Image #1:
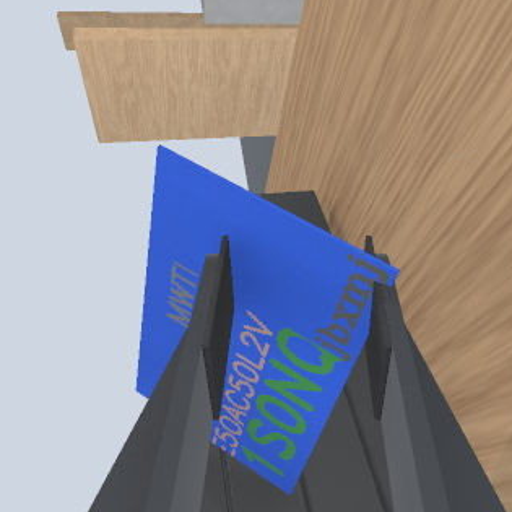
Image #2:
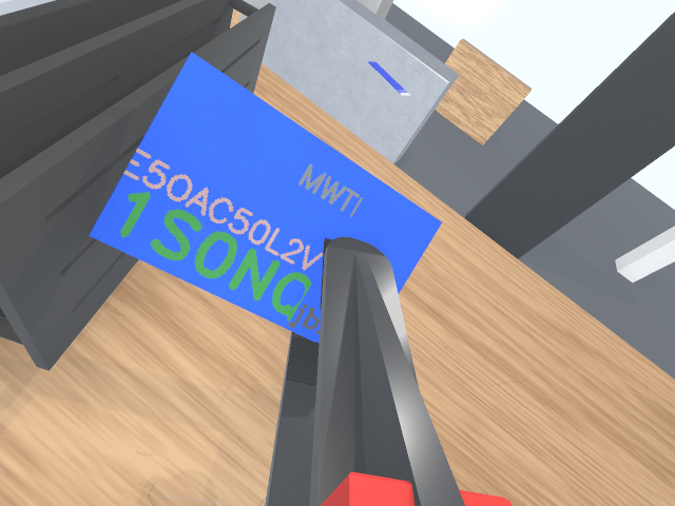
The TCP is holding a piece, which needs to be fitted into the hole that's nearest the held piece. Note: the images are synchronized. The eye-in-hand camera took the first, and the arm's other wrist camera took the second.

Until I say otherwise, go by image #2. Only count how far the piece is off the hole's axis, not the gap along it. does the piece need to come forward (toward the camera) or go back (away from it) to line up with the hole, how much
back, 1.6 mm
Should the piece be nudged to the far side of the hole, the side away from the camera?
Yes
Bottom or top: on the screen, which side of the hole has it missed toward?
top
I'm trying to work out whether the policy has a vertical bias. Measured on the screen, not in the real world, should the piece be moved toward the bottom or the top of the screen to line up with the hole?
Bottom
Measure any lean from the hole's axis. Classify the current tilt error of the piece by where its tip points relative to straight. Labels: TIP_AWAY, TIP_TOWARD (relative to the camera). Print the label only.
TIP_TOWARD
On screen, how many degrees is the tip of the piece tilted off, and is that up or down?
5°, up
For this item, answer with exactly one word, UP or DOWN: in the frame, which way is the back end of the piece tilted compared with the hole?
DOWN
